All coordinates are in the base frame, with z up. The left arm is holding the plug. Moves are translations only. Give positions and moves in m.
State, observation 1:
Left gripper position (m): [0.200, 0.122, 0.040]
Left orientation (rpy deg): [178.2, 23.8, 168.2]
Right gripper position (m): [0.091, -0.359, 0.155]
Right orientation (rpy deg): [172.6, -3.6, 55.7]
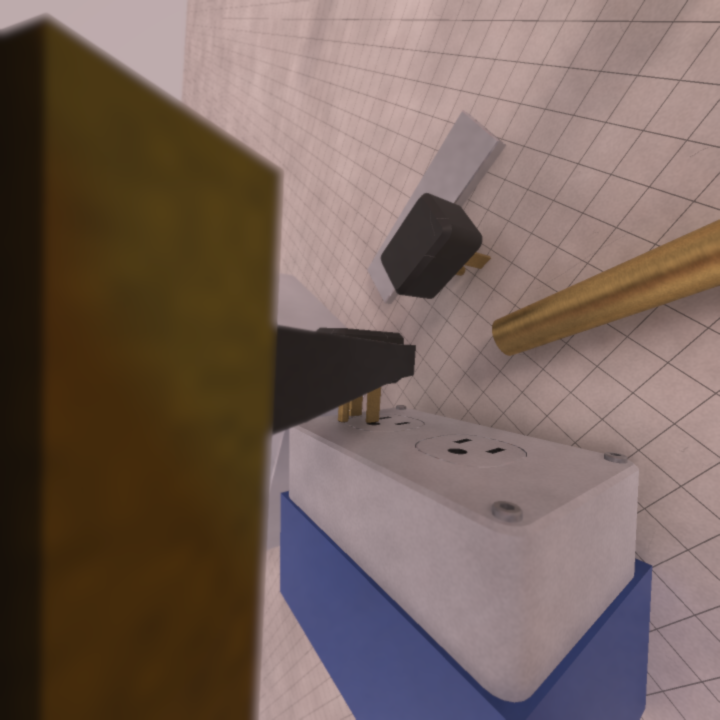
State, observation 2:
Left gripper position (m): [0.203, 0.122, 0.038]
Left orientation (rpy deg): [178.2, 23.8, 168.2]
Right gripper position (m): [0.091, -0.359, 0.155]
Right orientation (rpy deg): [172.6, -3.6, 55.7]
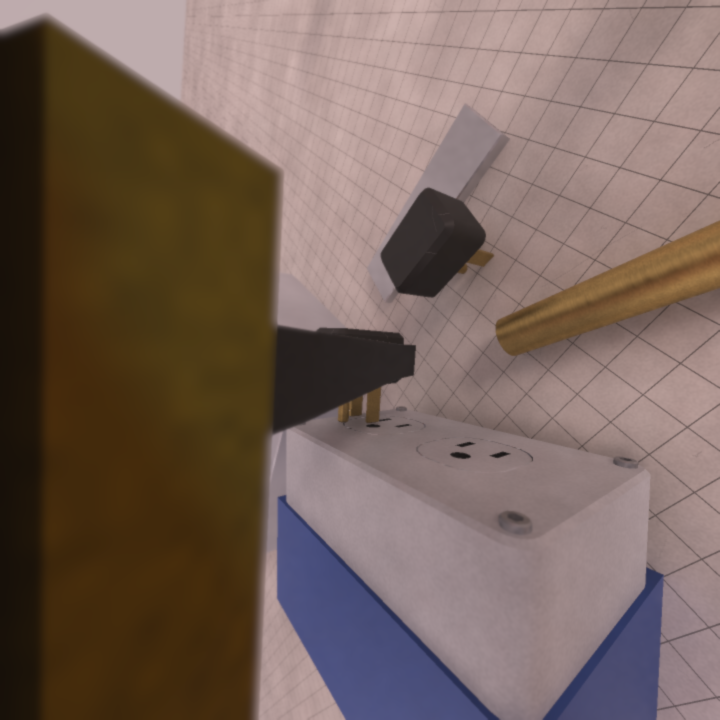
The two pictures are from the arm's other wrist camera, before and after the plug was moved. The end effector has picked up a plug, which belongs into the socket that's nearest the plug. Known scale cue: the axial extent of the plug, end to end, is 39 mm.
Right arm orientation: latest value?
[172.6, -3.6, 55.7]
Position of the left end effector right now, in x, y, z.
[0.203, 0.122, 0.038]
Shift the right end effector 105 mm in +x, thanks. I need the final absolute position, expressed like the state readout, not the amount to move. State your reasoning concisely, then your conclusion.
Now at [0.091, -0.359, 0.155]
Move by [0.105, 0.000, 0.000]
x: 0.091 + 0.105 = 0.196
y: -0.359 + 0.000 = -0.359
z: 0.155 + 0.000 = 0.155
Answer: [0.196, -0.359, 0.155]
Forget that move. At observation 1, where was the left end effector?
[0.200, 0.122, 0.040]
